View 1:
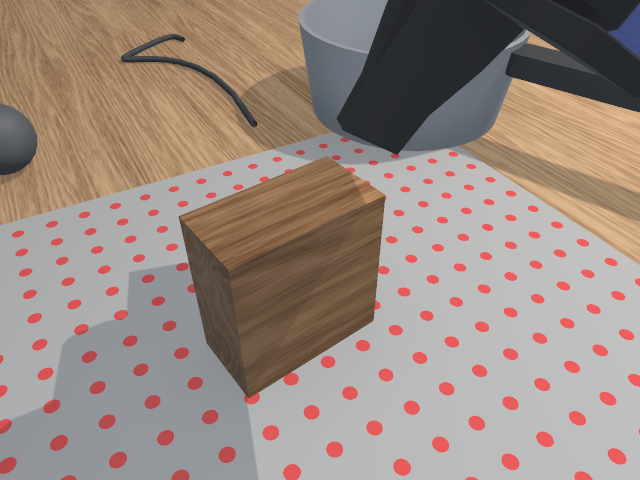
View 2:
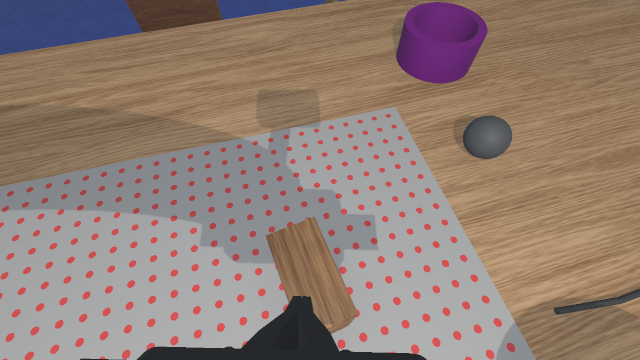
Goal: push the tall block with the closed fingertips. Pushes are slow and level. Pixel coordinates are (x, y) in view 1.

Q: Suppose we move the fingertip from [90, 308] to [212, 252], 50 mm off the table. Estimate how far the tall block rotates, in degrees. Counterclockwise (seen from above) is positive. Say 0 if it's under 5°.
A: -24
